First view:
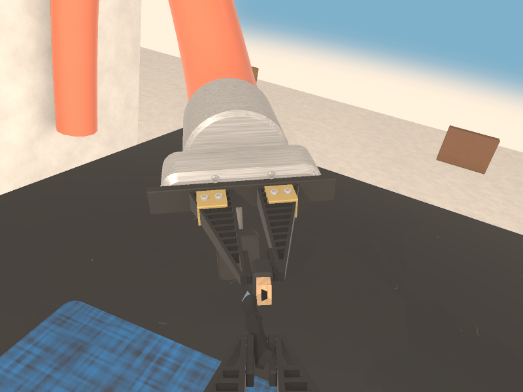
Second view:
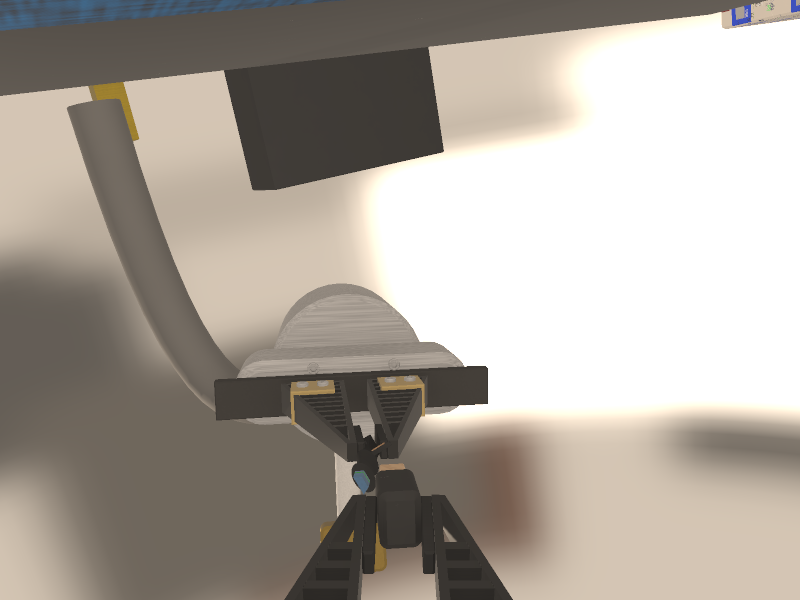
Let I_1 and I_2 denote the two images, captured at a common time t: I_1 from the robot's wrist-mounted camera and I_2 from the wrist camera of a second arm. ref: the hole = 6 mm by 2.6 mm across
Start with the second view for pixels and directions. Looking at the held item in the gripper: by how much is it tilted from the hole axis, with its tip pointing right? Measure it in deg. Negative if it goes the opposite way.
-5.1
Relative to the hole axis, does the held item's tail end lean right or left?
right
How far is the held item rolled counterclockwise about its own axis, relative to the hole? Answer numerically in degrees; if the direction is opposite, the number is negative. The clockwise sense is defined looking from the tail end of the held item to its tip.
-30.0
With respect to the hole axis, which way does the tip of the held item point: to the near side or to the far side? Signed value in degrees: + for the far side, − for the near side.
-5.3
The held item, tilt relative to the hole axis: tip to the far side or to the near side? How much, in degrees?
near side, 5.3 degrees
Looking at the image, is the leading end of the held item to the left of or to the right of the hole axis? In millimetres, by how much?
left, 7.6 mm
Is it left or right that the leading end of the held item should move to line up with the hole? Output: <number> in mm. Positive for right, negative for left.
7.6
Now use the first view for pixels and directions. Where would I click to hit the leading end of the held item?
(246, 296)
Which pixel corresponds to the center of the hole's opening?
(264, 295)
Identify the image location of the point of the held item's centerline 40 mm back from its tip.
(261, 350)
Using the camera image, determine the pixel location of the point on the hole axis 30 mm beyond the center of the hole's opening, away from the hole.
(270, 338)
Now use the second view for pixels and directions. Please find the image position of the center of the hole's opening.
(392, 482)
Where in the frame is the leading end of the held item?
(361, 484)
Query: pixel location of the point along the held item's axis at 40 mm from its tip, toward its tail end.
(371, 449)
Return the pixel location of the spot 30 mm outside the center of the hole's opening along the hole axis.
(384, 447)
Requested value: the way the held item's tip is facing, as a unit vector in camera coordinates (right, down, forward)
[-0.01, -0.01, -1.00]
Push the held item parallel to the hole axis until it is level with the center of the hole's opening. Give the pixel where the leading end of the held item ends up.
(362, 485)
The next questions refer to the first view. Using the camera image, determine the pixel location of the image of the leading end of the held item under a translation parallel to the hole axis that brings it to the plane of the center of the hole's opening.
(246, 295)
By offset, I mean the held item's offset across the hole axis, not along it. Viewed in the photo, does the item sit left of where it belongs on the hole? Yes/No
Yes
